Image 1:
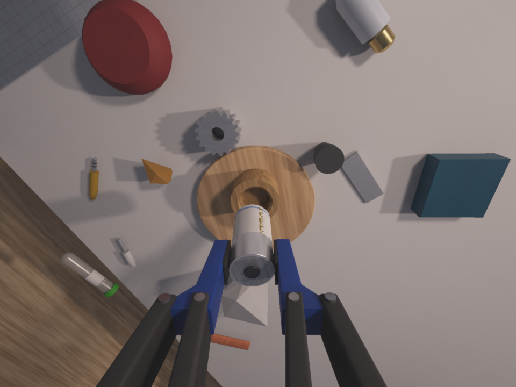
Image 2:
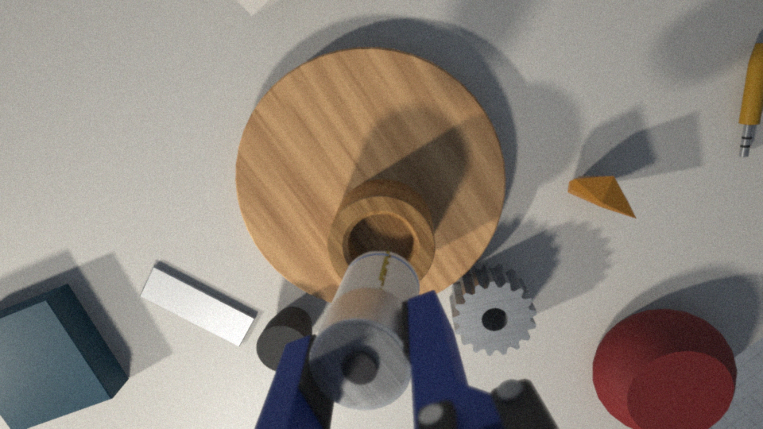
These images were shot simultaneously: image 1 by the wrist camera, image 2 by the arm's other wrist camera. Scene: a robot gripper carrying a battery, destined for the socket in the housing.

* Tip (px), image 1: (252, 219)
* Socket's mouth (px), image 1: (254, 202)
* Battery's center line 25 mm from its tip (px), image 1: (252, 241)
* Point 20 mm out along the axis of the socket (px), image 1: (254, 214)
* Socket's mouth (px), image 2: (380, 247)
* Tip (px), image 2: (381, 286)
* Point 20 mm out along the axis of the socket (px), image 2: (377, 268)
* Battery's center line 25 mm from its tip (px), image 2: (372, 320)
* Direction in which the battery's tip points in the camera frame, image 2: [0.11, -0.27, 0.96]
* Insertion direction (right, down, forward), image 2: [0.05, -0.31, 0.95]
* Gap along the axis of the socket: 30.4 mm
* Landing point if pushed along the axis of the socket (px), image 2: (385, 252)
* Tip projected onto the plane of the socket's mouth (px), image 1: (253, 199)
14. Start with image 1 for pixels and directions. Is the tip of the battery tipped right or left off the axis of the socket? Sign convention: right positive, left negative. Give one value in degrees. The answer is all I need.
-3
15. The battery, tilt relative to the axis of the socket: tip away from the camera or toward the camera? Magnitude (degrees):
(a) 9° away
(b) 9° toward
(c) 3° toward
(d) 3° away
c
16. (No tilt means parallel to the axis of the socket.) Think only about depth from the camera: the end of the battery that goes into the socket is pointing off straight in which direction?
Toward the camera
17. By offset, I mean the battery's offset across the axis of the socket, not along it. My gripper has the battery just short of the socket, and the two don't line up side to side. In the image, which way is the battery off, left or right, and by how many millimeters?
Left, 1.1 mm
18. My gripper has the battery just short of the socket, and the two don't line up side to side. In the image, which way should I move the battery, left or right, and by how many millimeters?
Right, 1.1 mm
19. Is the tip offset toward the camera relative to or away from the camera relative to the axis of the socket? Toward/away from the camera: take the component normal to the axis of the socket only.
Toward
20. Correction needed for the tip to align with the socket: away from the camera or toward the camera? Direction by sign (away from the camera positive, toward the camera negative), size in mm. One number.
+2.4
